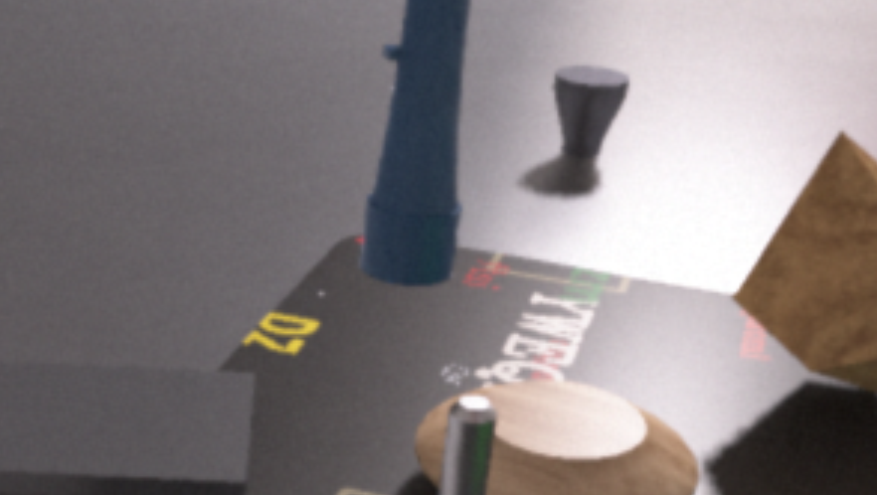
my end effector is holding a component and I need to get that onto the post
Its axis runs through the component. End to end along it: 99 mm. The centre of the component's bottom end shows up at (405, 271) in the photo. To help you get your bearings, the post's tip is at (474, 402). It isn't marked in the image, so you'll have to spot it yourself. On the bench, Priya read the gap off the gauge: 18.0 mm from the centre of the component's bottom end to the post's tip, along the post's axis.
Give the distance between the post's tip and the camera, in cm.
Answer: 18.4 cm

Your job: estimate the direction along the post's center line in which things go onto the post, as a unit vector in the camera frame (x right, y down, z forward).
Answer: [-0.04, 0.84, 0.55]

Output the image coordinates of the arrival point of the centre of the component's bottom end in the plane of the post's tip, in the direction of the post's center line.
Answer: (393, 402)

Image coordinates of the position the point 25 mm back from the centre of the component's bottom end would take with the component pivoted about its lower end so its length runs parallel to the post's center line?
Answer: (425, 62)

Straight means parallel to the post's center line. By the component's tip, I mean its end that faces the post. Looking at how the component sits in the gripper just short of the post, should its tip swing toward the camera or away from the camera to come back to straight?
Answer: Its tip should swing 3° away from the camera.

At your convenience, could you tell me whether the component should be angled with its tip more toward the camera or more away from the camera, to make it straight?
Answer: Away

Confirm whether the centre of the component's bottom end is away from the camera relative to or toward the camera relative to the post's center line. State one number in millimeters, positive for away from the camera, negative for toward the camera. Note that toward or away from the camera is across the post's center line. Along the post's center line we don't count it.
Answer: -2

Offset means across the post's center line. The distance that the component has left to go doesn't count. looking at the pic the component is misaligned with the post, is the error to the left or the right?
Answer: to the left

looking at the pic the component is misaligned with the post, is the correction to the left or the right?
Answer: to the right
